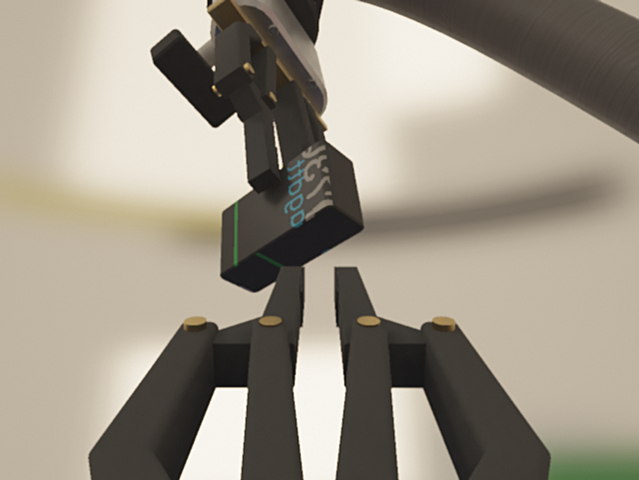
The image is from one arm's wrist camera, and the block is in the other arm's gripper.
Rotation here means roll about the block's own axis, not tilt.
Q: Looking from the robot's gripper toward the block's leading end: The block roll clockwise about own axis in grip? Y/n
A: yes
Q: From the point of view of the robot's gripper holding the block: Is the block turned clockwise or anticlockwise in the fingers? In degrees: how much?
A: clockwise, 10 deg
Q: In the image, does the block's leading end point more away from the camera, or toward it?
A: toward
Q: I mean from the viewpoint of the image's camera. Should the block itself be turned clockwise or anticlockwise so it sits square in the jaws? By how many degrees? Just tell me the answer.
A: clockwise, 10 deg
